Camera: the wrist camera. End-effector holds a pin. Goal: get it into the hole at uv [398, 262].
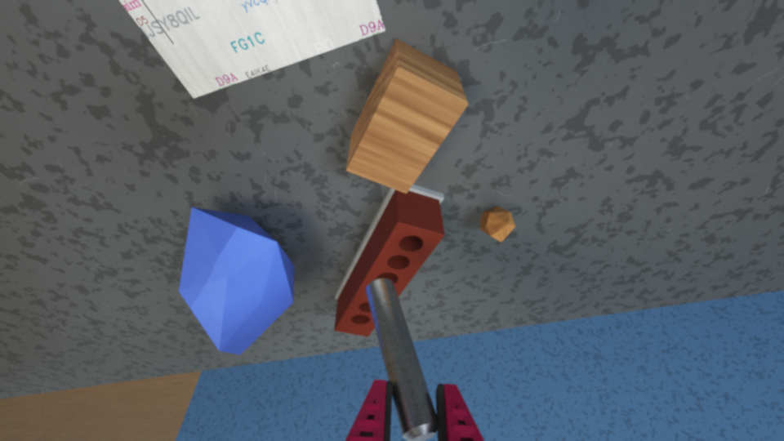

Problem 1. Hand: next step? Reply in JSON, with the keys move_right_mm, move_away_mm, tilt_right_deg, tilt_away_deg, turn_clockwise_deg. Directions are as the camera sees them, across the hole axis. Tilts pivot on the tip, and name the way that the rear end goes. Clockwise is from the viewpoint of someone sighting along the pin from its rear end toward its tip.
{"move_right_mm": 9.3, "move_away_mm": 24.8, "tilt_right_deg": -14, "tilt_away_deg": 0, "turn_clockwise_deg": 0}
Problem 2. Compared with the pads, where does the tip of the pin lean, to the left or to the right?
left
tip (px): (378, 283)
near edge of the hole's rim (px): (398, 255)
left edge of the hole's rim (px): (387, 262)
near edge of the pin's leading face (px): (378, 278)
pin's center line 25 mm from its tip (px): (394, 339)
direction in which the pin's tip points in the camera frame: [-0.26, -0.68, 0.68]
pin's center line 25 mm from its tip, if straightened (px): (377, 341)
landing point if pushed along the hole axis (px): (379, 230)
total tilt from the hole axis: 14°
